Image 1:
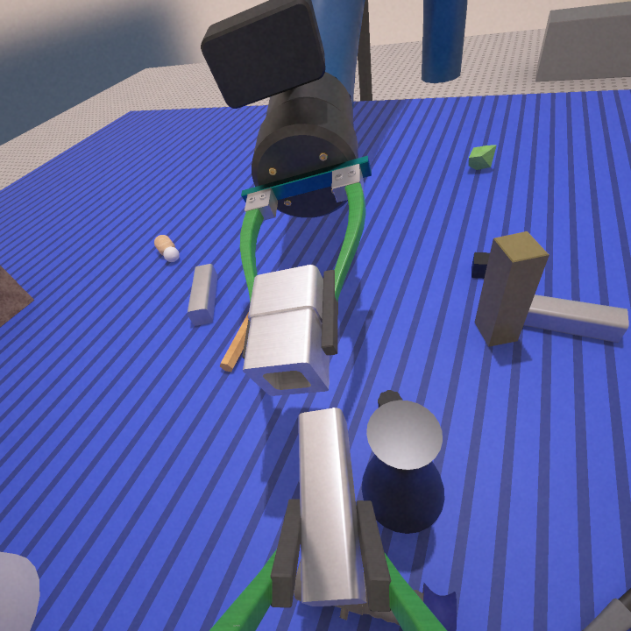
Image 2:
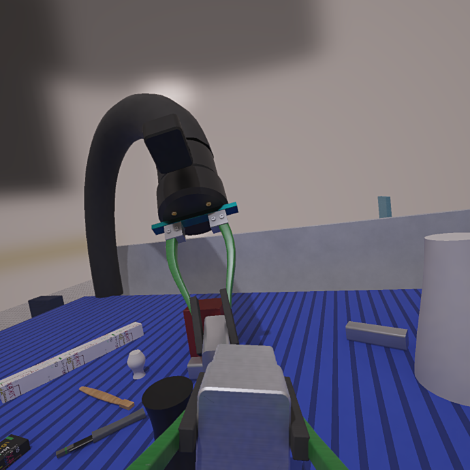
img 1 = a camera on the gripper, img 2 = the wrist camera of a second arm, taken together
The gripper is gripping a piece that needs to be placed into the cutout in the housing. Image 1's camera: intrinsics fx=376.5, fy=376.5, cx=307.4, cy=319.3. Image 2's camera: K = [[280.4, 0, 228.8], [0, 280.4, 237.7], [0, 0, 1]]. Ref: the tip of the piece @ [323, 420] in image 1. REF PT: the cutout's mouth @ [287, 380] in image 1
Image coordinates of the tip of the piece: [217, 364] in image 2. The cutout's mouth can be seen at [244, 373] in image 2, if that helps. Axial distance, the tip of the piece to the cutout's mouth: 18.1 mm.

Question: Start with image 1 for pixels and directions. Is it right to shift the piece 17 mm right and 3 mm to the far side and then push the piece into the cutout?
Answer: Not yet. That move goes the wrong way. Swing the piece's tail end 4.6 deg left and 8.2 deg to the far side, pivoting on its leading end. Turn it 4.7 deg counterclockwise, as seen from its tail end. Shift the piece 17 mm left and 3 mm to the far side. Then slide it straight in.

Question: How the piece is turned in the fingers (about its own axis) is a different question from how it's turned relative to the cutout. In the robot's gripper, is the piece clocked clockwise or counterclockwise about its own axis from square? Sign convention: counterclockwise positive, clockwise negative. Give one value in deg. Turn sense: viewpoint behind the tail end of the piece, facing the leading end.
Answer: 12.1
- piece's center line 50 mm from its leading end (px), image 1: [332, 560]
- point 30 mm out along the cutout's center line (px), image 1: [281, 448]
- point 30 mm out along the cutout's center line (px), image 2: [244, 353]
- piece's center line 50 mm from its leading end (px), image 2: [216, 331]
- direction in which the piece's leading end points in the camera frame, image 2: [0.06, 0.07, -1.00]
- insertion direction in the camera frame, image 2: [-0.06, -0.04, -1.00]
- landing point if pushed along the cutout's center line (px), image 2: [213, 378]
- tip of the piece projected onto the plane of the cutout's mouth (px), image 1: [324, 380]

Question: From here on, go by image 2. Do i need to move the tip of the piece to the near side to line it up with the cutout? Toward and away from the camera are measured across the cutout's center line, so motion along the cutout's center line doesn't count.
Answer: yes

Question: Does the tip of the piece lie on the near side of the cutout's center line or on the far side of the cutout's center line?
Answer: far side
